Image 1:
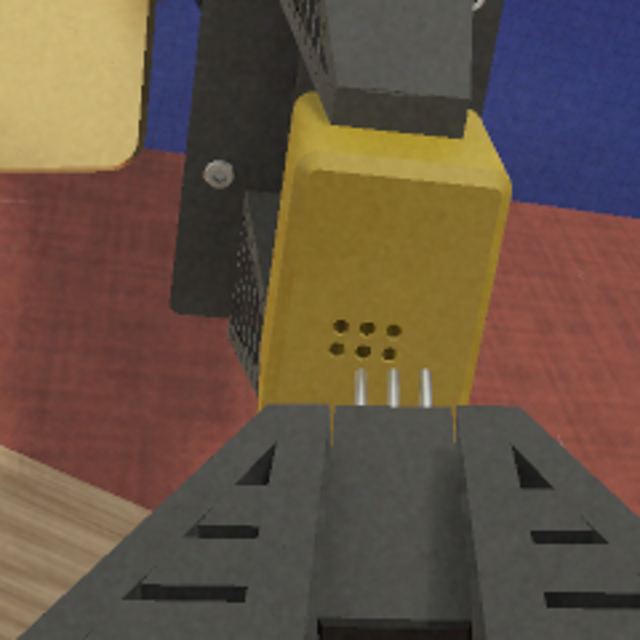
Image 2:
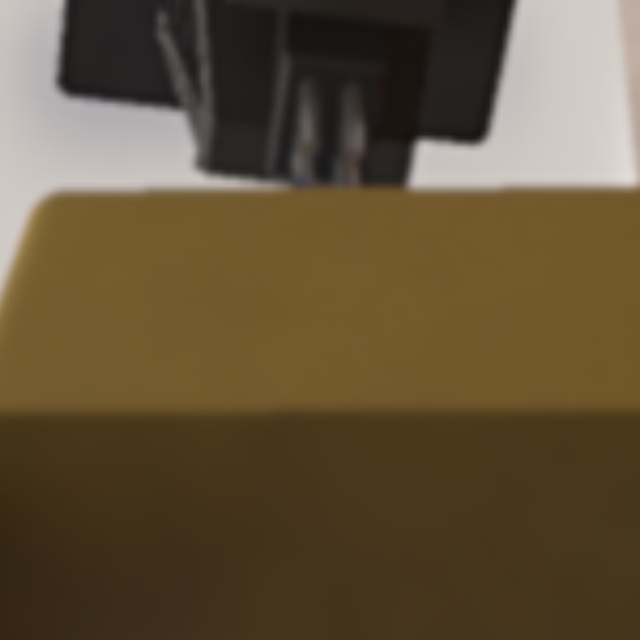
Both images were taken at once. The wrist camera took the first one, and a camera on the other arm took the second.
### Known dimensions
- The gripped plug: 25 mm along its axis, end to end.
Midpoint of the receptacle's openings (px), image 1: [365, 341]
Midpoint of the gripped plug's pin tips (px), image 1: [392, 387]
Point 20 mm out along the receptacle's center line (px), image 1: [385, 501]
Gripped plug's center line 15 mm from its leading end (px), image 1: [394, 530]
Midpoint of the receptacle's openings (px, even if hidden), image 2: [426, 340]
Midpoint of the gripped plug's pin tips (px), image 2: [324, 189]
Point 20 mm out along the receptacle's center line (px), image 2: [415, 124]
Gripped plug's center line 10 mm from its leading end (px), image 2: [326, 86]
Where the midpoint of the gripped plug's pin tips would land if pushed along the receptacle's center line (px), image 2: [316, 347]
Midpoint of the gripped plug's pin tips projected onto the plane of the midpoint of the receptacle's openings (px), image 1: [377, 293]
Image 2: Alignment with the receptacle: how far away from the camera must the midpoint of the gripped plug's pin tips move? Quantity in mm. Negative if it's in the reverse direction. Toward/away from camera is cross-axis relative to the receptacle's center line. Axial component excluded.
0
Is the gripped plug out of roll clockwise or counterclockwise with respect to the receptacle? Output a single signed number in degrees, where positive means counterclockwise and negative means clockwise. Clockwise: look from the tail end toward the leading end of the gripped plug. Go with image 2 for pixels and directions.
+9
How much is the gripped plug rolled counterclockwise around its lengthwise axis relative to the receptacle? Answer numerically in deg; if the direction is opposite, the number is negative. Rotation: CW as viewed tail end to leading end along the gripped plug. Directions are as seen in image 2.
+9
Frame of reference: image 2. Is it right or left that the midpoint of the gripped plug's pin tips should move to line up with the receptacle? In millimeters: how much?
5 mm right
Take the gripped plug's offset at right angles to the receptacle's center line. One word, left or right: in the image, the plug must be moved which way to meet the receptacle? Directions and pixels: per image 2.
right
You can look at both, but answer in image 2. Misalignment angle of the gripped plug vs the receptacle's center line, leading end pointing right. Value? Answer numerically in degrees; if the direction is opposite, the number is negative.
+1
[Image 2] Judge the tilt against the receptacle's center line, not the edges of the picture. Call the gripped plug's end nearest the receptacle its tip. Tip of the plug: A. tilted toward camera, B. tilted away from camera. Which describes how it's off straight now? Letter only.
B
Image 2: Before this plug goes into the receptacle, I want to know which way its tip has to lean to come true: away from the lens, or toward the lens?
Toward the lens
